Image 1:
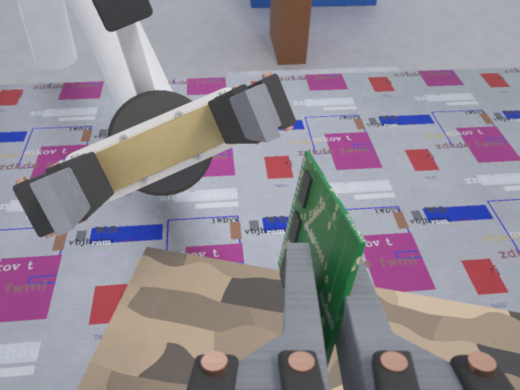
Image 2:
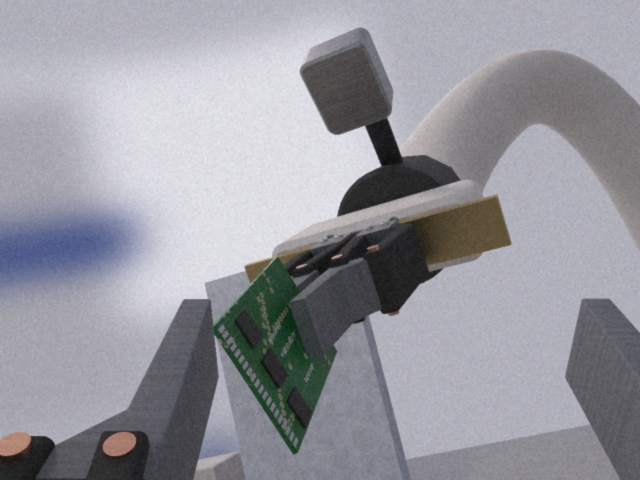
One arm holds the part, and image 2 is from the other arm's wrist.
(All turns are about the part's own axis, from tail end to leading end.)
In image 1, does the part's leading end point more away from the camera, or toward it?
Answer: away
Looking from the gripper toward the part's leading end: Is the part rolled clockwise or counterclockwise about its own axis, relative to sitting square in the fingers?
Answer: clockwise
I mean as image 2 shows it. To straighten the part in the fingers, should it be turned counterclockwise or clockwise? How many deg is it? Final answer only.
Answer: clockwise, 11.8°
